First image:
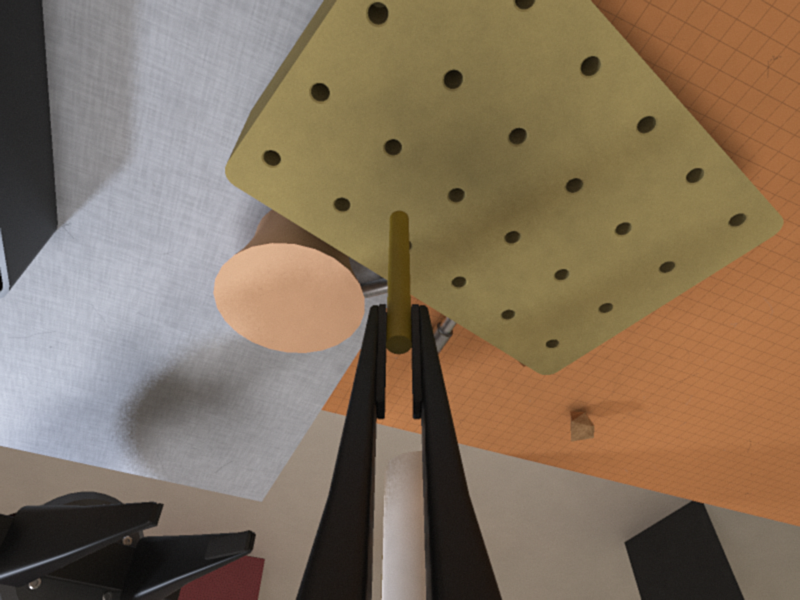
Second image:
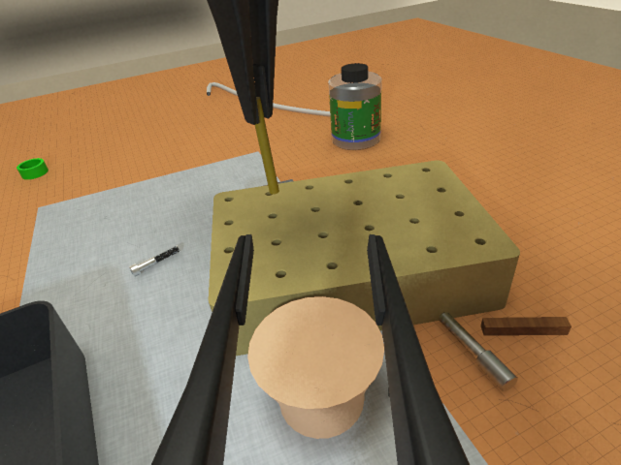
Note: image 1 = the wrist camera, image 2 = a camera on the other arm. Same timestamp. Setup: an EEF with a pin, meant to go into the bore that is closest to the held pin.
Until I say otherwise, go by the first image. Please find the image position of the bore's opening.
[393, 148]
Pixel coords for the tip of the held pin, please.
[399, 219]
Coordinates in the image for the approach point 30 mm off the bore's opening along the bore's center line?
[392, 191]
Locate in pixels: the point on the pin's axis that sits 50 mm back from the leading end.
[398, 321]
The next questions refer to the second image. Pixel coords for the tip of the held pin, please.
[274, 191]
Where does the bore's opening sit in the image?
[276, 242]
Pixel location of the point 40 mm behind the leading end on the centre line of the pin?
[261, 130]
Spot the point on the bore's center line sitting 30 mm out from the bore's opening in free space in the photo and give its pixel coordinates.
[270, 205]
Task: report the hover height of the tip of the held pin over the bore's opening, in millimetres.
40 mm
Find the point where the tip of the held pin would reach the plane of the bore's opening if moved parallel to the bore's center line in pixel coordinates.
[282, 242]
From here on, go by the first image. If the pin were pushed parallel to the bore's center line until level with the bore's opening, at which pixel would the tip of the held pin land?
[399, 156]
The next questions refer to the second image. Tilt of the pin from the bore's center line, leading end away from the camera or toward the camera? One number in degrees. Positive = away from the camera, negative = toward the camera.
-3
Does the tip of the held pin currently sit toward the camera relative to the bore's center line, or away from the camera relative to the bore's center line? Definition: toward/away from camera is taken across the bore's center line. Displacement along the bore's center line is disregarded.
toward
